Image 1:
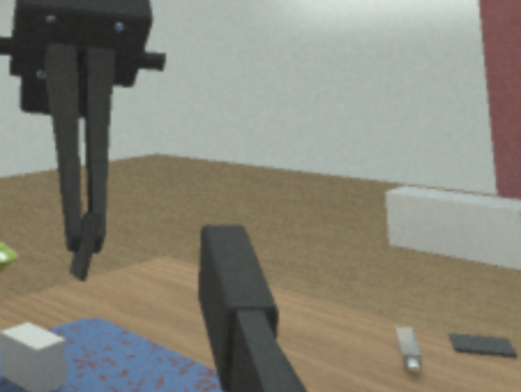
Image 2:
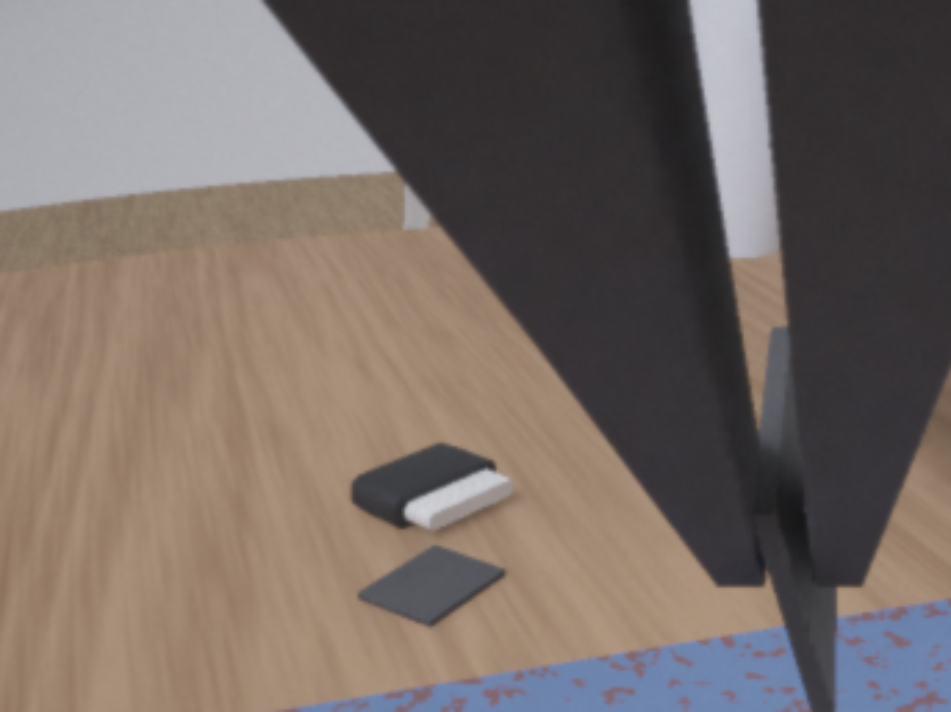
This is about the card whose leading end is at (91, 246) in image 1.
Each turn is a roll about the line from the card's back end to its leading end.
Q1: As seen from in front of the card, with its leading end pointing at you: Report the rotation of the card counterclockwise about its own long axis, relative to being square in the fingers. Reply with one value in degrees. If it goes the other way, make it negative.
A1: -11
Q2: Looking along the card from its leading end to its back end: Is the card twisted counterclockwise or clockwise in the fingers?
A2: clockwise
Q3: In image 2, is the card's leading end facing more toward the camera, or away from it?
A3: away
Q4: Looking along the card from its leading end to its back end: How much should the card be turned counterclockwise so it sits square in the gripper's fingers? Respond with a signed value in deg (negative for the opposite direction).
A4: 11
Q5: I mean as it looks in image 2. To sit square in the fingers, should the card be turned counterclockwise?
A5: no
